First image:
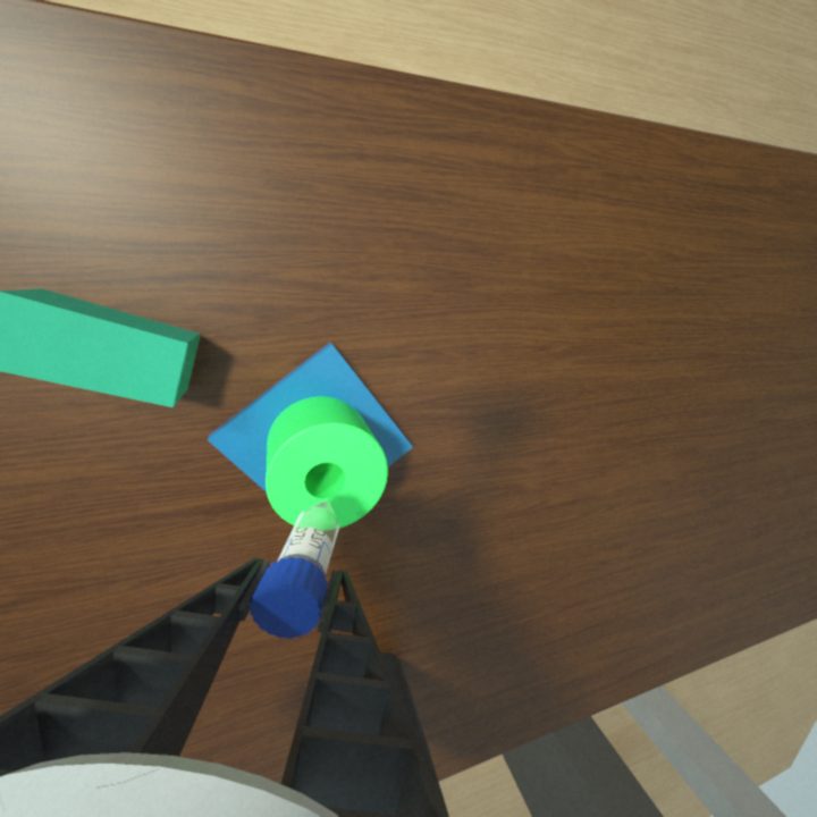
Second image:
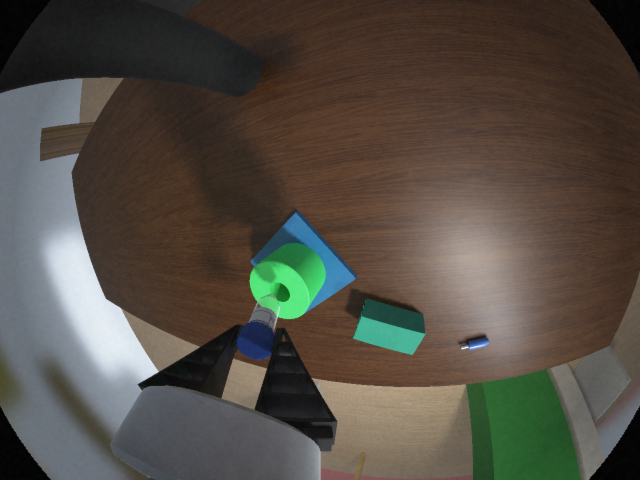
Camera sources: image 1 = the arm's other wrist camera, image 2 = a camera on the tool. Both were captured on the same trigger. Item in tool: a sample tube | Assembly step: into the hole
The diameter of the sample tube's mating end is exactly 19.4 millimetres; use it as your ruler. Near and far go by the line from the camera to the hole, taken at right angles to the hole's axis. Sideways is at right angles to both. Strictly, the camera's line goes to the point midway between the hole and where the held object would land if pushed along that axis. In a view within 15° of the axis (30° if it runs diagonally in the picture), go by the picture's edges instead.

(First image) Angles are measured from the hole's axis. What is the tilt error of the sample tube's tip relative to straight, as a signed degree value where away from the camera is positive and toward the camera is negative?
+4.3°
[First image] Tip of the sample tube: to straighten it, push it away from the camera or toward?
Toward
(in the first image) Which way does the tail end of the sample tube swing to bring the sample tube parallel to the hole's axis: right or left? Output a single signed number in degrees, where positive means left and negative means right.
-18.4
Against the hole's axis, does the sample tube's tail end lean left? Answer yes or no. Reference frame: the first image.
Yes
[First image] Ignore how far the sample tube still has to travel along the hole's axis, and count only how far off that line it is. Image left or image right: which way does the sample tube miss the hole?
Image left
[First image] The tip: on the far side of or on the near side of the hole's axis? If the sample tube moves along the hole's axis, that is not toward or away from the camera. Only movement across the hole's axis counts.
Far side
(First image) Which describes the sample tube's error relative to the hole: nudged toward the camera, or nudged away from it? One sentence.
It's nudged away from the camera.
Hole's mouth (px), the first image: (325, 480)
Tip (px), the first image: (325, 504)
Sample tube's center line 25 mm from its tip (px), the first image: (314, 535)
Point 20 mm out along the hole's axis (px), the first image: (330, 500)
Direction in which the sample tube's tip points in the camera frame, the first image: [0.00, -0.30, 0.95]
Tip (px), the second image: (272, 295)
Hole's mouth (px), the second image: (279, 292)
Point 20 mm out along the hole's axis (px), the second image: (269, 303)
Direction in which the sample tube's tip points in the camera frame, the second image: [0.00, -0.30, 0.95]
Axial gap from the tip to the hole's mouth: 15 mm
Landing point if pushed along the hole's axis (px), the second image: (279, 287)
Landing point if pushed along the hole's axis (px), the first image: (322, 490)
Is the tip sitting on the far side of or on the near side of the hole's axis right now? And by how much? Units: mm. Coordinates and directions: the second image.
5 mm to the near side
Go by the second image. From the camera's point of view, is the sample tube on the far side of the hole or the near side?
The near side
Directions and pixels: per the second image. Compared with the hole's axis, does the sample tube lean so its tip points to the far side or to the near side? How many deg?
13.6° to the far side
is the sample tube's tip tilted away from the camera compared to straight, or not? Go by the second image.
yes
